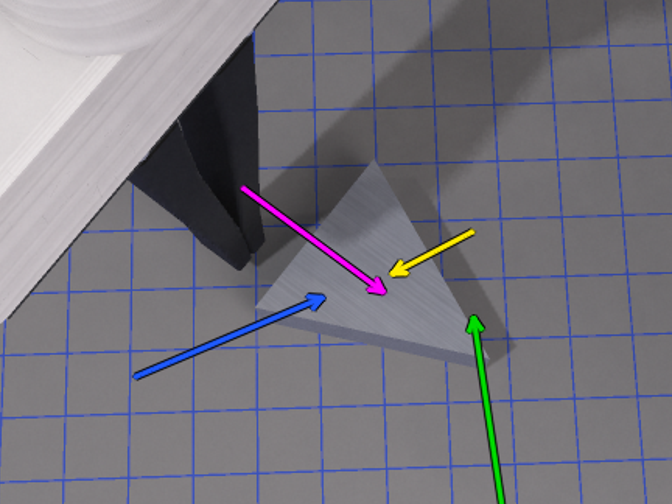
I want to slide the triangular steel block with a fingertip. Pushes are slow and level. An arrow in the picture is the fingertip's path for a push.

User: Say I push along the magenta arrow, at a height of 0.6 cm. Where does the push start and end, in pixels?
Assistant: From [243, 188] to [383, 291]

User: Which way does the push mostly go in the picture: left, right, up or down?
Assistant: right

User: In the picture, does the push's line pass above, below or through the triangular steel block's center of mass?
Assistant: Through it

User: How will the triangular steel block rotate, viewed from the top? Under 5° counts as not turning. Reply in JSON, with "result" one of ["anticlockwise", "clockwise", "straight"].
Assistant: {"result": "straight"}
